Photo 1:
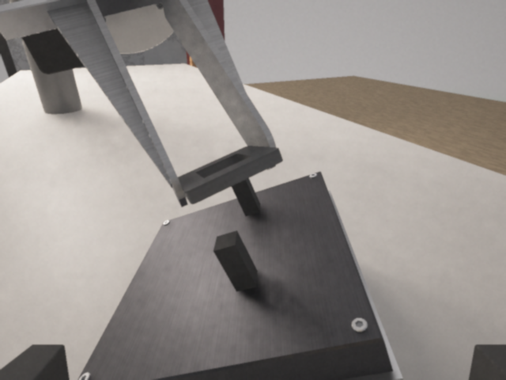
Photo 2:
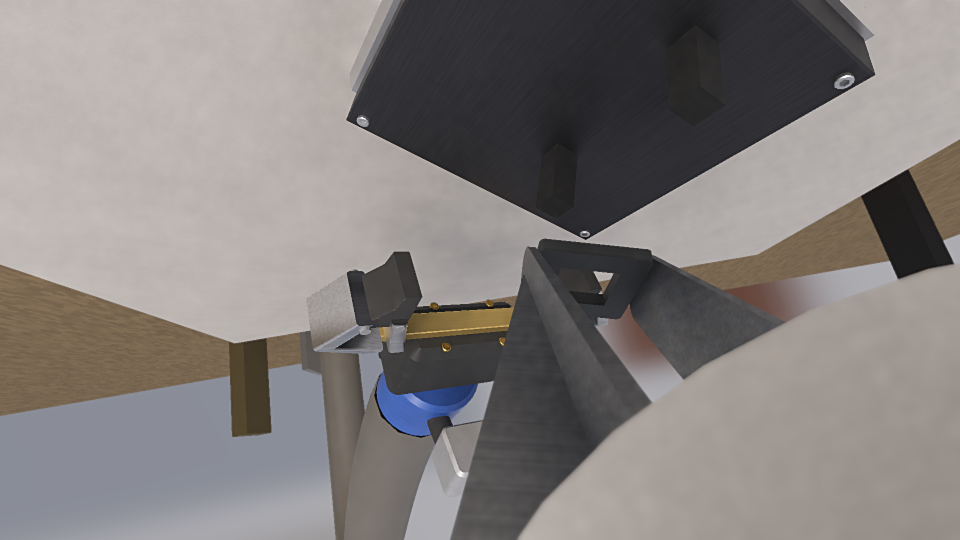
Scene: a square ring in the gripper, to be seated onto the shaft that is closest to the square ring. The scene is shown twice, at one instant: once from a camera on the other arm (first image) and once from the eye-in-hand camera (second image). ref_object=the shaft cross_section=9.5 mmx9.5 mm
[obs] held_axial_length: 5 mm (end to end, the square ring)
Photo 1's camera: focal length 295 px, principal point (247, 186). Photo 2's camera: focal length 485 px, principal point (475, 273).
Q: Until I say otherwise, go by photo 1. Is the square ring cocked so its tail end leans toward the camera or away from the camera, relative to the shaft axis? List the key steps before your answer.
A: Leading end at (226, 176)
10 mm back along its center line: (216, 151)
If it were straight, that would be at (215, 153)
The difference has a component of 1.2 px away from the camera
At about 0.77 px/mm, that's 1.2 / 0.77 = 1.6 mm
Its tail end leans asin(1.6 / 10) = 9° that way, so its leading end points toward the camera
So: away
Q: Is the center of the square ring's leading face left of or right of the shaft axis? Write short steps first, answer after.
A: Leading end at (226, 176), shaft at (225, 240)
Gap along the axis ≈ 24.9 mm
Pushed straight on, it lands at (251, 226)
Its miss has a component of 29.0 px right
Scale that way ≈ 2.44 px/mm
Offset = 29.0 / 2.44 = 11.9 mm
So: right
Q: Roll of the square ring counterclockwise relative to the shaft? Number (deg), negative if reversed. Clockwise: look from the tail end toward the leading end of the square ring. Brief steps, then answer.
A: Across its leading end, its midline runs from (184, 195) to (265, 157)
Matched to the shaft, that would run from (186, 190) to (269, 161)
So it's rolled about 28° counterclockwise
So: 28
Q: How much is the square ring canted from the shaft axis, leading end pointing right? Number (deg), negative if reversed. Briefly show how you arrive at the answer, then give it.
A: Leading end at (226, 176)
10 mm back along its center line: (216, 151)
If it were straight, that would be at (215, 153)
The difference has a component of 1.4 px right
At about 2.72 px/mm, that's 1.4 / 2.72 = 0.5 mm
Its tail end leans asin(0.5 / 10) = 3° that way, so its leading end points left
So: -3
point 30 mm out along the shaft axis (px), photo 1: (192, 178)
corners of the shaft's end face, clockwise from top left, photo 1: (216, 236), (237, 230), (234, 244), (213, 251)
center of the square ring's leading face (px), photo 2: (582, 275)
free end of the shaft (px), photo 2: (554, 207)
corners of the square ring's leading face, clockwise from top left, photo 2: (540, 237), (653, 249), (618, 308), (523, 298)
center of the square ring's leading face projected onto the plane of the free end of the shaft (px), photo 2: (586, 214)
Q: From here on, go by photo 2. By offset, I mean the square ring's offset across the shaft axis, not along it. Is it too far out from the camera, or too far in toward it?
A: Too far out from the camera, 3.3 mm.
